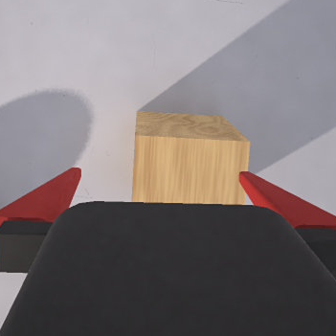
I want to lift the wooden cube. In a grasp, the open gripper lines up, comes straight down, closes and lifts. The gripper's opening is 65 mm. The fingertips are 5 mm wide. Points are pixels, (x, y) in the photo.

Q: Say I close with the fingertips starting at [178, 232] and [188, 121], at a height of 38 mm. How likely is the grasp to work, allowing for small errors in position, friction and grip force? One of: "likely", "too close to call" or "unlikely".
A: likely
